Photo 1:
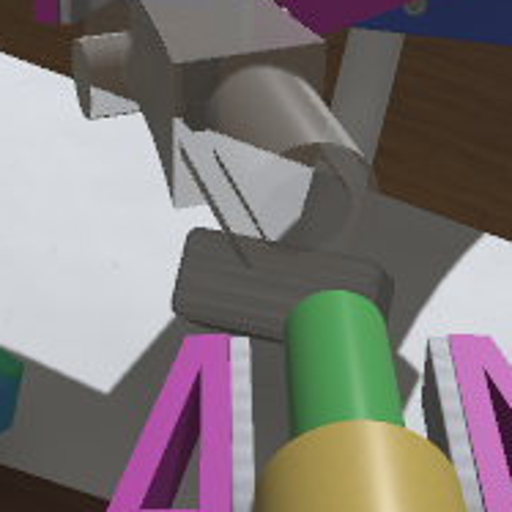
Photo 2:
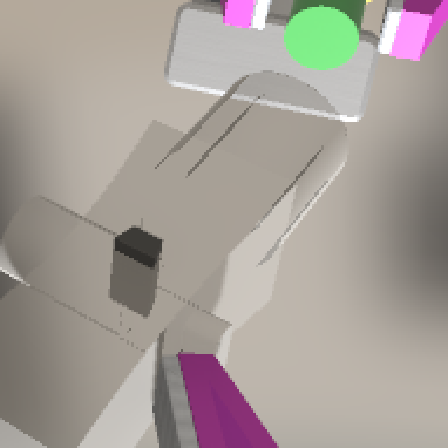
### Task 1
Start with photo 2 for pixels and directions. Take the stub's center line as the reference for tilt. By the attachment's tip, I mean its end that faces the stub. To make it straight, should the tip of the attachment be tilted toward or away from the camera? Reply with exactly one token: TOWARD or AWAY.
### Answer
AWAY
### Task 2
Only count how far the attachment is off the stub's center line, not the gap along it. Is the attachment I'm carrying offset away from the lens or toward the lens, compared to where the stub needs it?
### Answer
It's offset away from the lens.
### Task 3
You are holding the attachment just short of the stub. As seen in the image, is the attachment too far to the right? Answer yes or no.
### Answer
No
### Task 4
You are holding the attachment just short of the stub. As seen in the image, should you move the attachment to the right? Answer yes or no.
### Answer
Yes
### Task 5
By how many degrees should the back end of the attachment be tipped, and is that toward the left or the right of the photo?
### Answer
18°, toward the right.
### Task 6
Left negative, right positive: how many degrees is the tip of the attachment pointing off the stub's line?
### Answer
18°
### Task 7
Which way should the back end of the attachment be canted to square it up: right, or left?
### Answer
It should be canted right.
